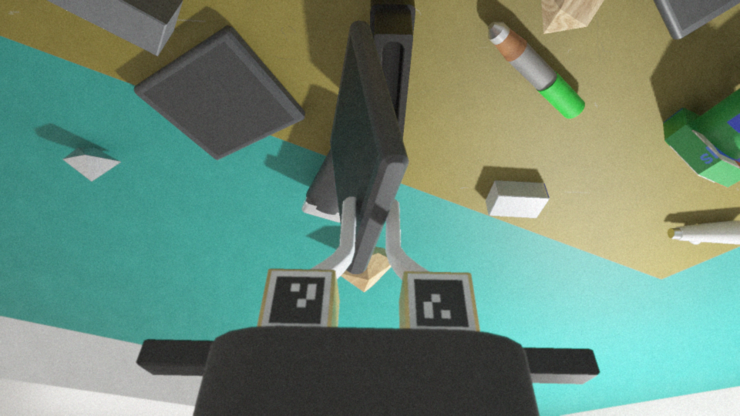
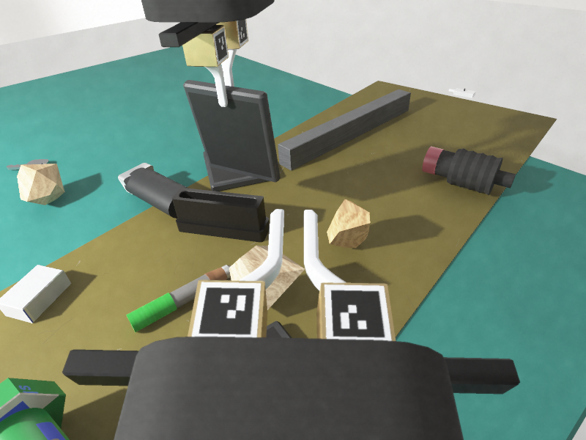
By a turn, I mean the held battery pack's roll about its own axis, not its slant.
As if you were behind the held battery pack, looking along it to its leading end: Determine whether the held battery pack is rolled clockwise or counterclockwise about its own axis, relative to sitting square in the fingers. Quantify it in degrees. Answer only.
11° clockwise

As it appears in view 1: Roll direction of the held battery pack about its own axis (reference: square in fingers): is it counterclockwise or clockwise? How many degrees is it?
11° clockwise

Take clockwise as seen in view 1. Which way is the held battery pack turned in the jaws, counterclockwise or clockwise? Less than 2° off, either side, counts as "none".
clockwise

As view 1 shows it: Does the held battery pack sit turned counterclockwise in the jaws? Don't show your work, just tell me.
no
